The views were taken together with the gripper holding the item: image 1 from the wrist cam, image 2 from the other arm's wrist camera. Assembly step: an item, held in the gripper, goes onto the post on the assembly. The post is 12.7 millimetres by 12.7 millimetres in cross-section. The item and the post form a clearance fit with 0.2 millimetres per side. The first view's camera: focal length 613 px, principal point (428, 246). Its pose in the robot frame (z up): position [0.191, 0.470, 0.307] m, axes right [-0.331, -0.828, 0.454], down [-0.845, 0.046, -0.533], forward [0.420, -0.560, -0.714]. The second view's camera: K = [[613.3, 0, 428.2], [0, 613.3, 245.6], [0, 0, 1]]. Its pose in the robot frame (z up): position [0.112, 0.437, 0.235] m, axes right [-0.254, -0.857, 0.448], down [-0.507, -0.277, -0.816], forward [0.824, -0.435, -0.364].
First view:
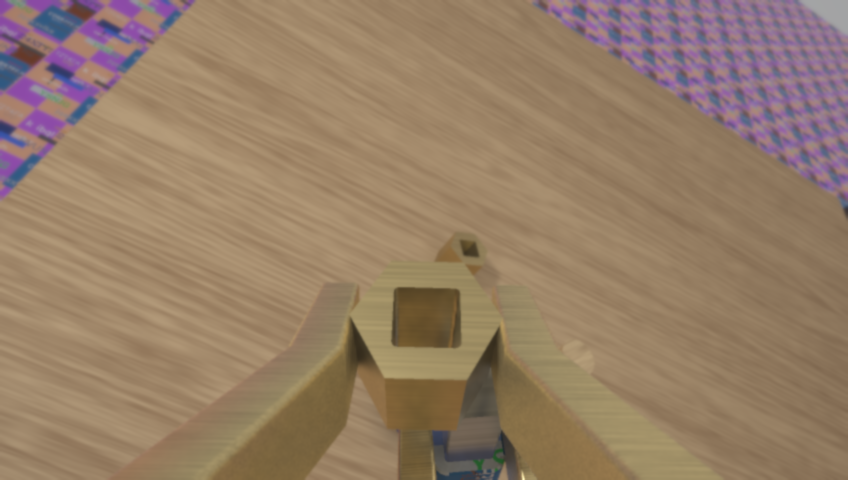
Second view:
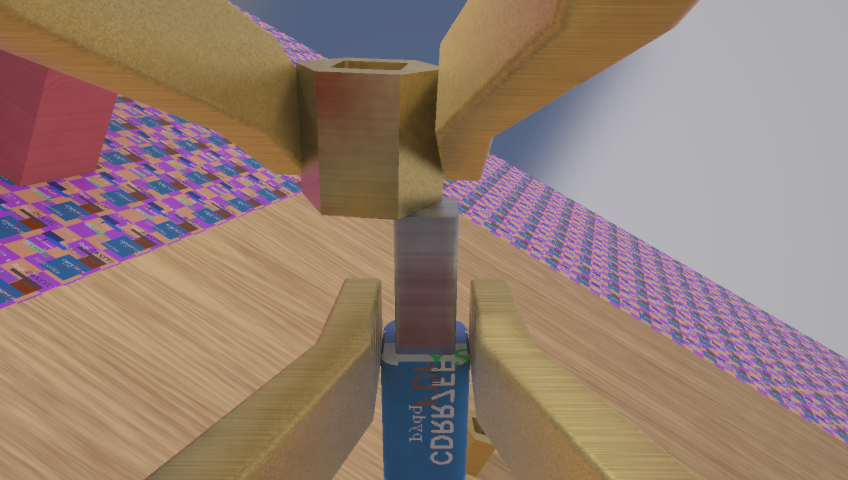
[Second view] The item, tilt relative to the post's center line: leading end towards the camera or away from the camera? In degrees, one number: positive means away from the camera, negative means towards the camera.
0
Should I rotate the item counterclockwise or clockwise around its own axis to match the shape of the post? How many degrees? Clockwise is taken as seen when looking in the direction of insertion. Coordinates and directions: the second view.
5° counterclockwise
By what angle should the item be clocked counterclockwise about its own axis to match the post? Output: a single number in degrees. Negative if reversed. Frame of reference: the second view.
5
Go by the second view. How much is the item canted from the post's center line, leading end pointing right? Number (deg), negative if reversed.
-1
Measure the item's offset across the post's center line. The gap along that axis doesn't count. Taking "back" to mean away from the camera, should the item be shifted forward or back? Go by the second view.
forward
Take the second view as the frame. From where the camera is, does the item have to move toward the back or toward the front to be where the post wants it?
front
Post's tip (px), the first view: (475, 389)
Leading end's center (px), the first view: (422, 374)
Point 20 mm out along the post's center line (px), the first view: (482, 349)
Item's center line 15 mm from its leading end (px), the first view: (424, 344)
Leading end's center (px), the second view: (371, 197)
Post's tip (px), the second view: (426, 206)
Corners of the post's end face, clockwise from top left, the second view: (396, 196), (456, 197), (459, 217), (393, 217)
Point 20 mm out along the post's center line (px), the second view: (427, 106)
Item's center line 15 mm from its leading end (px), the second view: (371, 125)
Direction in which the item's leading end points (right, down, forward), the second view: [-0.03, 0.92, 0.38]
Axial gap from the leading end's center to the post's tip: 0.000 m
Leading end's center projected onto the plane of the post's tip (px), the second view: (371, 199)
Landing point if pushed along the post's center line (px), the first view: (422, 375)
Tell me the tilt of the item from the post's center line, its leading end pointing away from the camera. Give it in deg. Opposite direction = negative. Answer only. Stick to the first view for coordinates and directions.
0
